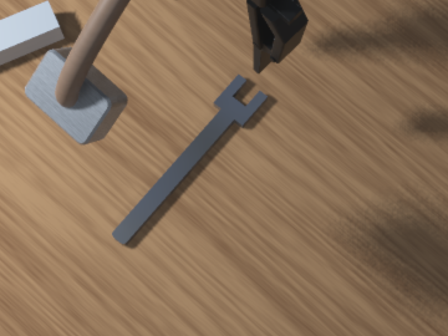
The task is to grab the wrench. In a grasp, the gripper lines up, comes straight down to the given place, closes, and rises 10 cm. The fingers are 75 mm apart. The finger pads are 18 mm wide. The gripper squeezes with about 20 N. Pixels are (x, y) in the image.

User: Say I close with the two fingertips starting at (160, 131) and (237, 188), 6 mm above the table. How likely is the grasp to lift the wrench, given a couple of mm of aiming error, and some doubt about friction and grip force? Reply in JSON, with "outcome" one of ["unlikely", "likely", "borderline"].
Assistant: {"outcome": "borderline"}
